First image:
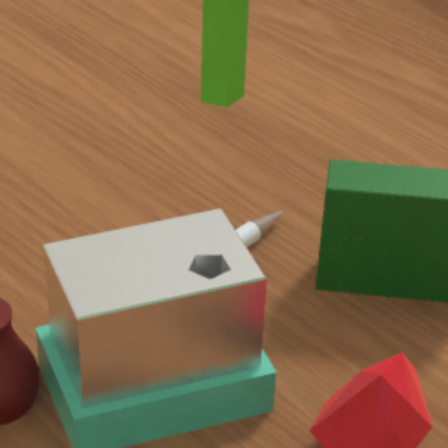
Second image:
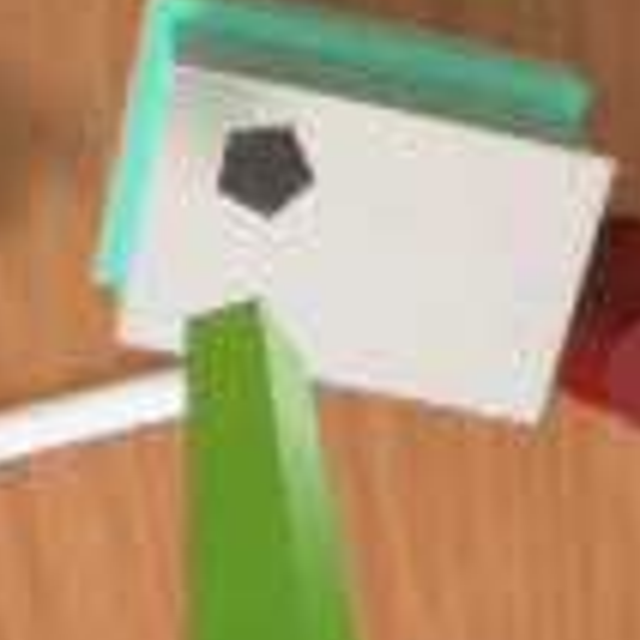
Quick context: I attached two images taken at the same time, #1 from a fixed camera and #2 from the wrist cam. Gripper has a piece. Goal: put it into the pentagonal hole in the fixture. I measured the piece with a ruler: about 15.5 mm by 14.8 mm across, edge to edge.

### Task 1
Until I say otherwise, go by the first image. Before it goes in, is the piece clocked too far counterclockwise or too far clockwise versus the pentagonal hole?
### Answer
counterclockwise
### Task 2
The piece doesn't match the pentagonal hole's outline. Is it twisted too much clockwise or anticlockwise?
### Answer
anticlockwise
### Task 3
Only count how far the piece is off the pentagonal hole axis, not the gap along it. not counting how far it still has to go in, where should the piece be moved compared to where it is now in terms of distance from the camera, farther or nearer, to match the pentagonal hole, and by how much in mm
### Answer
nearer, 8.9 mm
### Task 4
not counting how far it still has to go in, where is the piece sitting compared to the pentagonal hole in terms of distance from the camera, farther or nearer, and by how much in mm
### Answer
farther, 8.9 mm
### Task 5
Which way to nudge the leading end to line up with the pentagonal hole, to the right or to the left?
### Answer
left
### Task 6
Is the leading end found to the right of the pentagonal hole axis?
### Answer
yes
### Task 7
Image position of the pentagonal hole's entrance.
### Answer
[209, 265]
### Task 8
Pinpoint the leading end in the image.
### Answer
[220, 96]
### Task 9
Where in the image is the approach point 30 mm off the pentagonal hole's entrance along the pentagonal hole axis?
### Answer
[211, 199]
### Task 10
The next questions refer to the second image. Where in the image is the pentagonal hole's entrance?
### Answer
[264, 169]
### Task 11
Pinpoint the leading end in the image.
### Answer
[236, 354]
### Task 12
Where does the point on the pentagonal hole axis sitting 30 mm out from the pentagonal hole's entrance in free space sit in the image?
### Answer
[275, 221]
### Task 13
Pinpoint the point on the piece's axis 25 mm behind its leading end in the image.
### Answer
[244, 435]
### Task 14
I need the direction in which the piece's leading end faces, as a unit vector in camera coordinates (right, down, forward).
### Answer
[0.00, -0.43, 0.90]
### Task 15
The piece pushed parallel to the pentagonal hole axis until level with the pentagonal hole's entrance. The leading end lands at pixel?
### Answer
[223, 208]
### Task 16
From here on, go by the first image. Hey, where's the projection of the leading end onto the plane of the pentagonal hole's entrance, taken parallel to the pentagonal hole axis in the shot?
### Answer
[214, 251]
